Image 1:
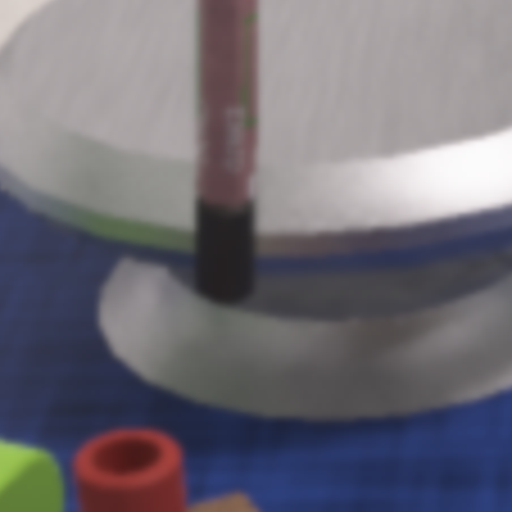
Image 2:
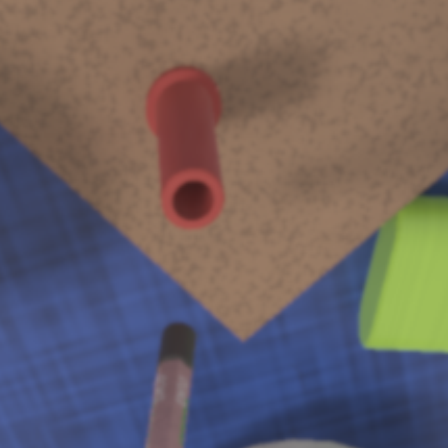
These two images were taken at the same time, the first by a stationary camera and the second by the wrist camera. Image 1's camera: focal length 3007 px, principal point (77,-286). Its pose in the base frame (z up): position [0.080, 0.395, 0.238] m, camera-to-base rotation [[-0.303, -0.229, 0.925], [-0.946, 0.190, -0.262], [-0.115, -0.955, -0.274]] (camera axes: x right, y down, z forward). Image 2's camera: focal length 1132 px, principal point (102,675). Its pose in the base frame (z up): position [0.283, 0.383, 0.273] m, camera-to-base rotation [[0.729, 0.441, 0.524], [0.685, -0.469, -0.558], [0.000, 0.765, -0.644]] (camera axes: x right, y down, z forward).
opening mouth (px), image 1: (126,456)
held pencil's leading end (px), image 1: (225,294)
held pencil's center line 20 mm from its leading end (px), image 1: (226,138)
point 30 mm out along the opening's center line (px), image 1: (95,208)
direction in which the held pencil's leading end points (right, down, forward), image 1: [0.01, 0.95, 0.33]
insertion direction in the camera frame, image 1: [0.12, 0.95, 0.27]
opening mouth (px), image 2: (193,200)
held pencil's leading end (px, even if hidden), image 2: (179,334)
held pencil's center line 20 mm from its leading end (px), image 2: (171,395)
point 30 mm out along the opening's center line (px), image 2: (202,288)
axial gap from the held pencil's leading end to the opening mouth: 8 mm
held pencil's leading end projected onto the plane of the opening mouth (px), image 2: (177,310)
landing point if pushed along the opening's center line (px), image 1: (232,359)
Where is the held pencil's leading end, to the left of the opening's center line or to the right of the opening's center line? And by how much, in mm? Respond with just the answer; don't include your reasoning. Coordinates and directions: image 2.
left, 5 mm
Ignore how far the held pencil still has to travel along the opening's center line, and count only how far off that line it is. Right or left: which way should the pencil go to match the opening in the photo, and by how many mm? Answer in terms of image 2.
Right, 5 mm
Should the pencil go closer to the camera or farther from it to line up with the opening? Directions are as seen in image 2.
Closer
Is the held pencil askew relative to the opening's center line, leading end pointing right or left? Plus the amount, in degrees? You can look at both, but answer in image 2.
right, 7°
